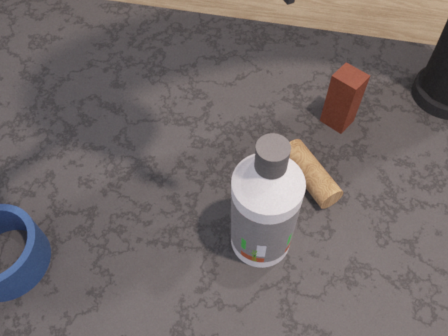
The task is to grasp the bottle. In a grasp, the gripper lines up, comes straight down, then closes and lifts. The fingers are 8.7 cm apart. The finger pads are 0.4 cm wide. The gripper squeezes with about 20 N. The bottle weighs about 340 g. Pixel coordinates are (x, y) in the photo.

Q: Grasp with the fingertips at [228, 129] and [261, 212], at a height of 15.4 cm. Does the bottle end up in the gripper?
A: No.
